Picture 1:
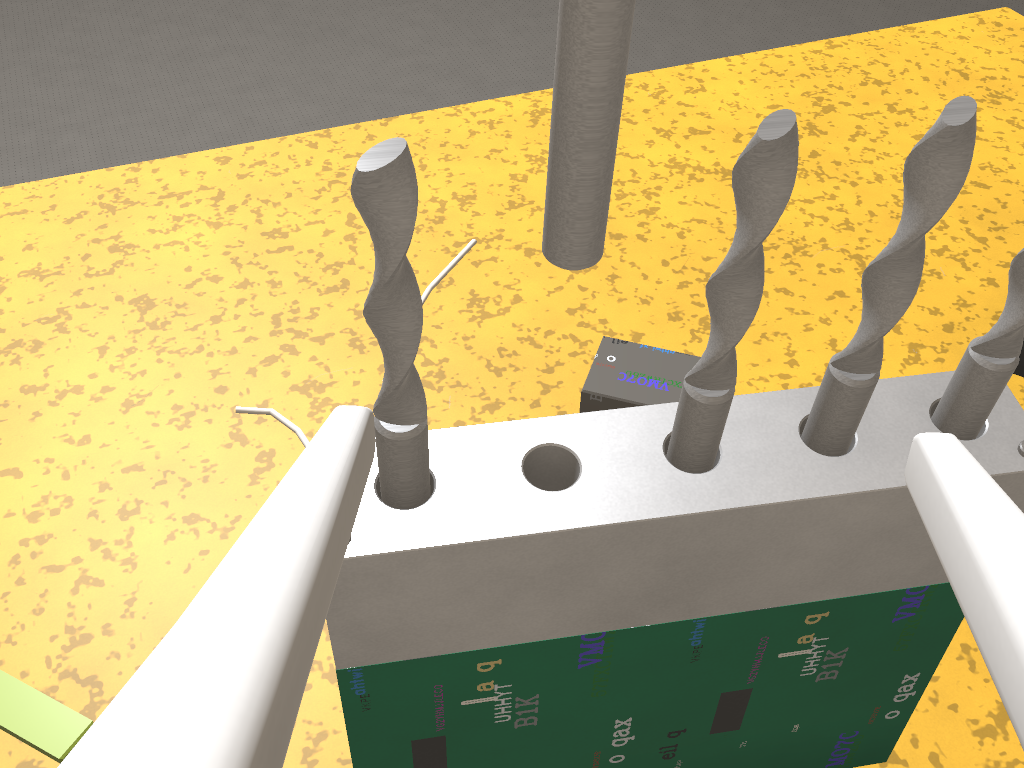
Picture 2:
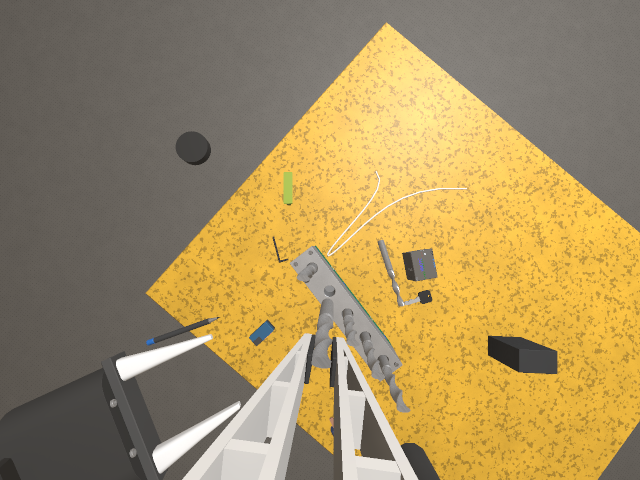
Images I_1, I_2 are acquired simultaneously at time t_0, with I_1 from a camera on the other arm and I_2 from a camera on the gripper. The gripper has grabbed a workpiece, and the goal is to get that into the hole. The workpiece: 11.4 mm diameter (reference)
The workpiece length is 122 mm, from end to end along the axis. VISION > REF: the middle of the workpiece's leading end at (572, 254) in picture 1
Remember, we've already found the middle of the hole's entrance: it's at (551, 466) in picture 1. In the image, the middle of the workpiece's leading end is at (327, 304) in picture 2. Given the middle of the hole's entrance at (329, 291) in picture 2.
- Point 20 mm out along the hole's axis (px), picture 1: (557, 411)
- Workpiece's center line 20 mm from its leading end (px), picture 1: (580, 165)
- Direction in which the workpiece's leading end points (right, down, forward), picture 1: [-0.03, 0.67, 0.74]
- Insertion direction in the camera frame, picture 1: [-0.03, 0.67, 0.74]
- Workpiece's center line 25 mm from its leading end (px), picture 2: (326, 311)
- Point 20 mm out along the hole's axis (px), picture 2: (329, 294)
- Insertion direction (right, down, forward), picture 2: [0.04, 0.00, 1.00]
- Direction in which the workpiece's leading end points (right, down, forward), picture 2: [0.04, 0.00, 1.00]
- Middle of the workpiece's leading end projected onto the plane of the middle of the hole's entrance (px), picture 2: (328, 291)
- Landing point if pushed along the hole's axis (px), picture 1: (550, 470)

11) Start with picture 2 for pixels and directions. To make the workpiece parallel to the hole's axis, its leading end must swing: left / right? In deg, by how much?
0 degrees

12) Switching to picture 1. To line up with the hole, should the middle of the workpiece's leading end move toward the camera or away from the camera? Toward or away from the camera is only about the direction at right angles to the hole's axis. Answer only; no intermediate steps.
Away
